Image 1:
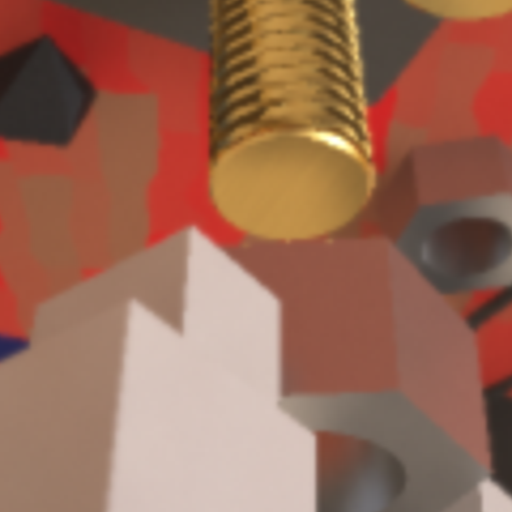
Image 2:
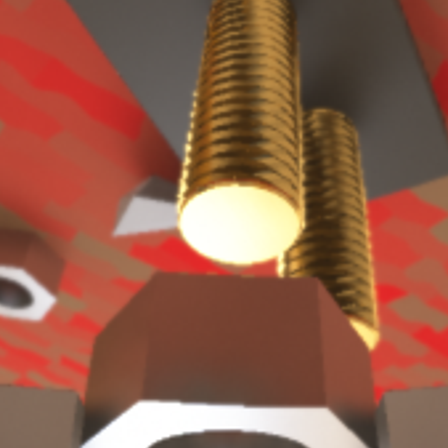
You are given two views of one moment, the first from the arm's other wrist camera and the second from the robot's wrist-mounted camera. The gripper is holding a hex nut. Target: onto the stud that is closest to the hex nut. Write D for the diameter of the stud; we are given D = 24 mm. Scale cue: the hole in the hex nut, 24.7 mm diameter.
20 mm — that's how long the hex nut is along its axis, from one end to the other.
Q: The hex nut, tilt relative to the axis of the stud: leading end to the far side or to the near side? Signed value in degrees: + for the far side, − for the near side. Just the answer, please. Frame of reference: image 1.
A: 1
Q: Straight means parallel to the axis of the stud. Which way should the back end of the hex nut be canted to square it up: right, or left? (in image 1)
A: It should be canted right.
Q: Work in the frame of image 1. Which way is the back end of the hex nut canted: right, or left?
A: It's canted left.
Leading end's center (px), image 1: (298, 339)
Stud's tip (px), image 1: (291, 190)
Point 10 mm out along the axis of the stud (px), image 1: (293, 246)
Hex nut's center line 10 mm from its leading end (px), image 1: (299, 407)
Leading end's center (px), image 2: (232, 344)
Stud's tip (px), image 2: (239, 226)
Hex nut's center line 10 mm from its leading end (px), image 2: (230, 399)
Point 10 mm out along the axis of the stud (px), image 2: (237, 270)
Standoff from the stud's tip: 25.0 mm
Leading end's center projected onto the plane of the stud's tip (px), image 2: (239, 226)
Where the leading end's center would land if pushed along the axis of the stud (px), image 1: (291, 190)
